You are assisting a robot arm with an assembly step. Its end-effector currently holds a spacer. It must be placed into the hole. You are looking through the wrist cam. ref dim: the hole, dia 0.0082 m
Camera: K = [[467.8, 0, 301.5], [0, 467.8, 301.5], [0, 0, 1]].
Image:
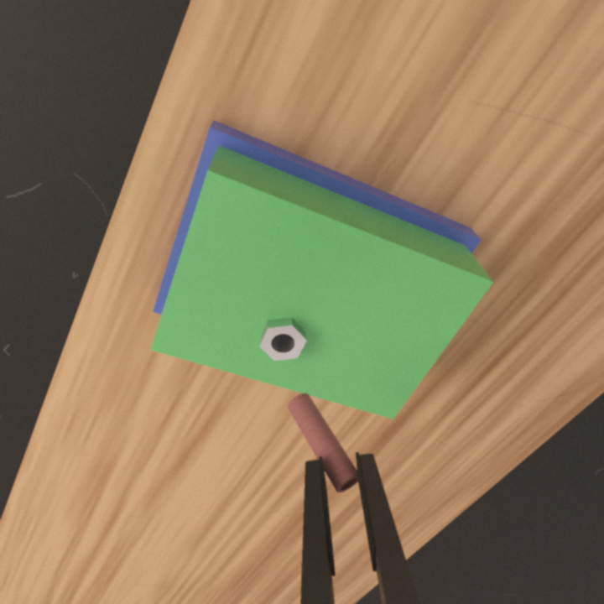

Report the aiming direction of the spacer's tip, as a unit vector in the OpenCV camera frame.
[-0.48, -0.65, 0.59]
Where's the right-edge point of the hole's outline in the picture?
[295, 343]
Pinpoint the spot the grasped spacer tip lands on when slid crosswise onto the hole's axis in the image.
[283, 394]
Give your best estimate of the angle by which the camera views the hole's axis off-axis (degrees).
38
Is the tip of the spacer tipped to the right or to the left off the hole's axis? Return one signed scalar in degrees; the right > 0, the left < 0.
-26
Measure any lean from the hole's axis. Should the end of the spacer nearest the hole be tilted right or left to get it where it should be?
right
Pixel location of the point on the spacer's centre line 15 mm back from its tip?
[323, 442]
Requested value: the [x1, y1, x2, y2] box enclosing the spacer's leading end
[287, 393, 309, 409]
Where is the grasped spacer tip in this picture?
[298, 401]
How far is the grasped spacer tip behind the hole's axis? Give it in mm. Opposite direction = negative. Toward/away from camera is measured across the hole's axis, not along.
3.3
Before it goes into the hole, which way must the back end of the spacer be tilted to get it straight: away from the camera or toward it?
The back end must be tilted 15° toward the camera.
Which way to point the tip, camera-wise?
Away from the camera.
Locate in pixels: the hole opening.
[283, 343]
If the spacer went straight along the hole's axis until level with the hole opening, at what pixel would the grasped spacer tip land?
[295, 350]
